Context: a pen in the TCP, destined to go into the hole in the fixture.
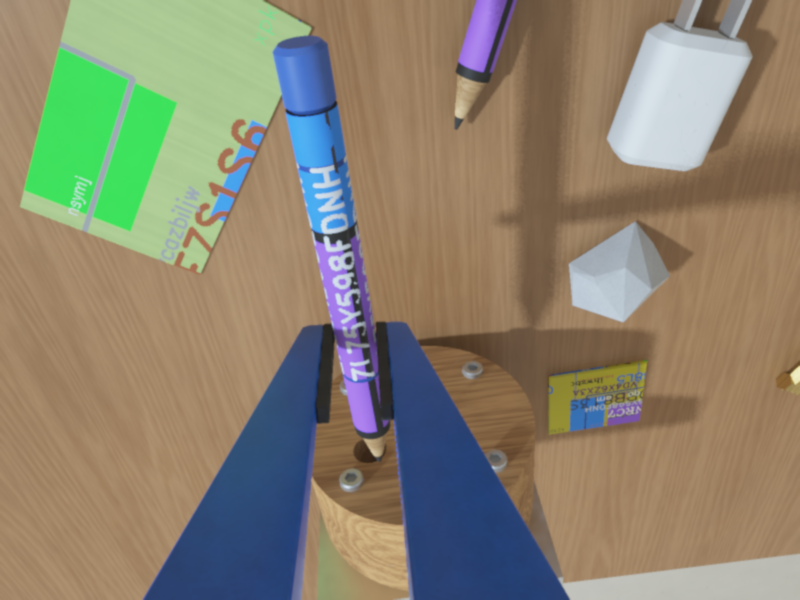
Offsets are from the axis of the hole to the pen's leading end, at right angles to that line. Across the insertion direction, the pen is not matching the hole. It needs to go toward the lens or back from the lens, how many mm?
Back from the lens, 10 mm.
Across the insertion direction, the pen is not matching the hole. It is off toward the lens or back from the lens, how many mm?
Toward the lens, 10 mm.
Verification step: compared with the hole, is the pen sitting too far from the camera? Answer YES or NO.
NO
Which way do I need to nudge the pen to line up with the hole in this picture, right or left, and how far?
Left, 2 mm
